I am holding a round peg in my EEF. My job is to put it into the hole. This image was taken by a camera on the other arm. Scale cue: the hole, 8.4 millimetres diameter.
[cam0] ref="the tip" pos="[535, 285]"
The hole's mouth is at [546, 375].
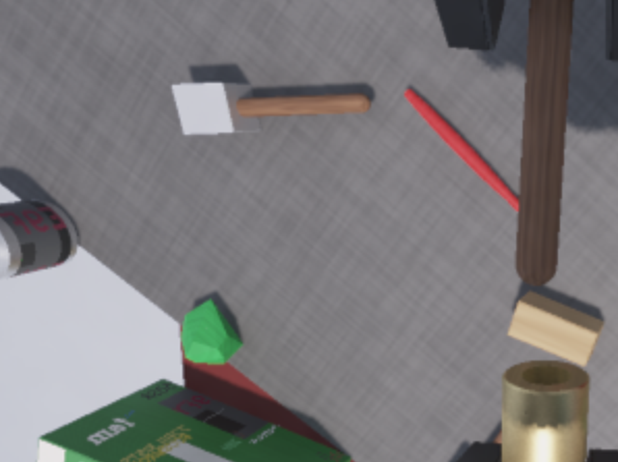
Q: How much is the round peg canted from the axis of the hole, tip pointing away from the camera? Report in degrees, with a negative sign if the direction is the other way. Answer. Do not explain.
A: -15
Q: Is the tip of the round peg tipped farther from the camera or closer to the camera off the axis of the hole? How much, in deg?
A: closer, 15 deg
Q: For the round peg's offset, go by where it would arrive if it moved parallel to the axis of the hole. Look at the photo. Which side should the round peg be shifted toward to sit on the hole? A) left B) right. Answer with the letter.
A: B
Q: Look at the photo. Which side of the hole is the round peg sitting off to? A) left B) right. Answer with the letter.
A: A
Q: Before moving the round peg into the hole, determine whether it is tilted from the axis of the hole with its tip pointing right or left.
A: left
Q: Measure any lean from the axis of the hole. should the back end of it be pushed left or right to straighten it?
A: left
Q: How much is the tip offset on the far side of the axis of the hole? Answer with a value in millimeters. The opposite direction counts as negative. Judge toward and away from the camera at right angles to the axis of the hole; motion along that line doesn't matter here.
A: +1
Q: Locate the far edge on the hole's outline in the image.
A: [546, 365]
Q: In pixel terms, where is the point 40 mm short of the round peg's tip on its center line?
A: [550, 26]
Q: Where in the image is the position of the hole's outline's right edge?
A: [571, 375]
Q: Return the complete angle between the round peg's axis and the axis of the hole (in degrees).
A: 15 deg
